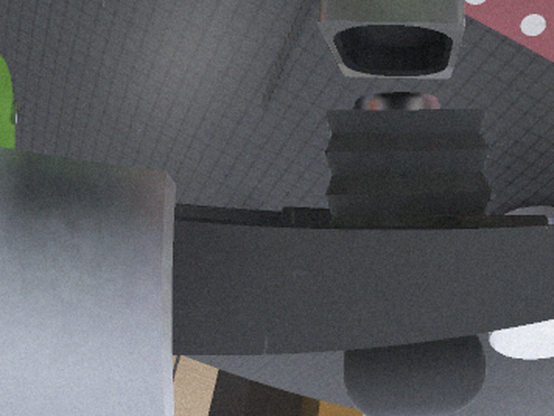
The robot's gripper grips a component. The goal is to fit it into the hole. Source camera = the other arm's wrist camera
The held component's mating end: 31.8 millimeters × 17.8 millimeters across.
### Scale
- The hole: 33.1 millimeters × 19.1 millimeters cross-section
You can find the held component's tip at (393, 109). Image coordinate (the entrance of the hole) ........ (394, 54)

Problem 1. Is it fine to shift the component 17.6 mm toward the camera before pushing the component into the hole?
No. Tilt the component's back end 3° left and 3° away from the camera, pivoting on its leading end. Twist it 6° counterclockwise, as seen from its back end. Then make that move, and guide it straight in.

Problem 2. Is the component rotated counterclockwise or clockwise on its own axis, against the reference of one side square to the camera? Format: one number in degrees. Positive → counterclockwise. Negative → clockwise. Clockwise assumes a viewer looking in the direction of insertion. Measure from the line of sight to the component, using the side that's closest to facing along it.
-5

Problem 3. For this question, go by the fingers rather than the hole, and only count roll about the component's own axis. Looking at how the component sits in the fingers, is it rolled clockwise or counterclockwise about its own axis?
counterclockwise

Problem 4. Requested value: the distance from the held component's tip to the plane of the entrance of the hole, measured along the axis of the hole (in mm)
7.4 mm

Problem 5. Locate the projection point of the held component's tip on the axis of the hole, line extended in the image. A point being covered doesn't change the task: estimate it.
(393, 93)

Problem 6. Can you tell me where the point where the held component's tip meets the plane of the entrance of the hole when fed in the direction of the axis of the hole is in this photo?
(394, 76)
